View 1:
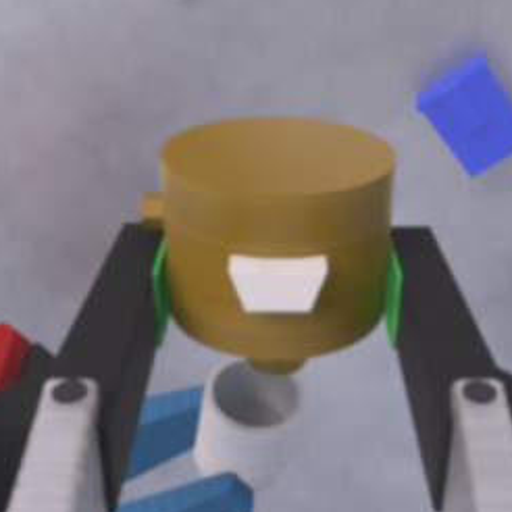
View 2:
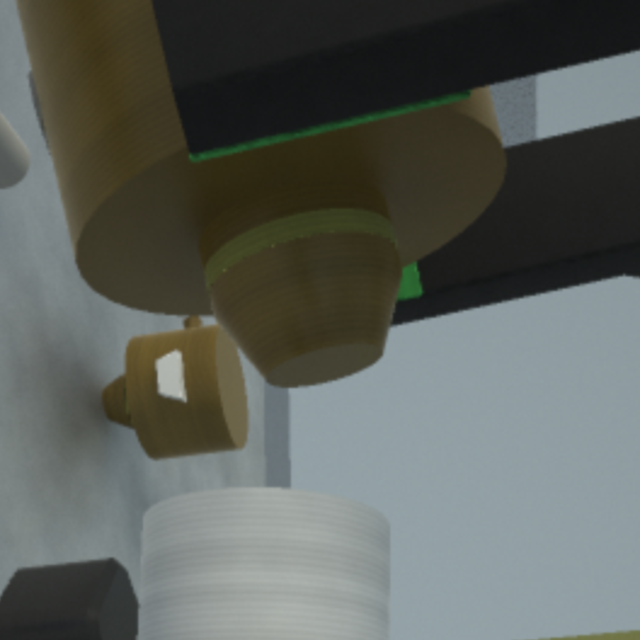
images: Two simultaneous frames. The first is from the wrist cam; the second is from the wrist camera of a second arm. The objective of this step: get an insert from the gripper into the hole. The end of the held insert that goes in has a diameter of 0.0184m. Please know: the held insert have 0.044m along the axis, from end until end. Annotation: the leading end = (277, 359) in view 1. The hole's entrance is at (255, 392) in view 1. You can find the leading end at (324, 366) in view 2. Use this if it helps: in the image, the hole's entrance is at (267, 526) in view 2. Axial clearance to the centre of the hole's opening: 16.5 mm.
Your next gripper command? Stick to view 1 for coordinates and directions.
Tilt the insert's back end 11° right and 13° to the near side, pivoting on its leading end. Move the insert 2.8 mm left and 4.6 mm to the far side. Then push it straight in.
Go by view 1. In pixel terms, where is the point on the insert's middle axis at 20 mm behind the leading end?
(278, 271)
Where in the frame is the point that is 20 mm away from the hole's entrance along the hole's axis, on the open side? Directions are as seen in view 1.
(270, 328)
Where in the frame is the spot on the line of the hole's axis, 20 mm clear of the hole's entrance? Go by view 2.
(272, 321)
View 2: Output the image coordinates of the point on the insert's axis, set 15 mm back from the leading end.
(289, 214)
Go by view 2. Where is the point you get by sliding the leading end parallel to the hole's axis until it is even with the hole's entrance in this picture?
(322, 533)
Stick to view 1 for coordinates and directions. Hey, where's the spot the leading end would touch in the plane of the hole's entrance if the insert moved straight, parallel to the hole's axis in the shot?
(265, 411)
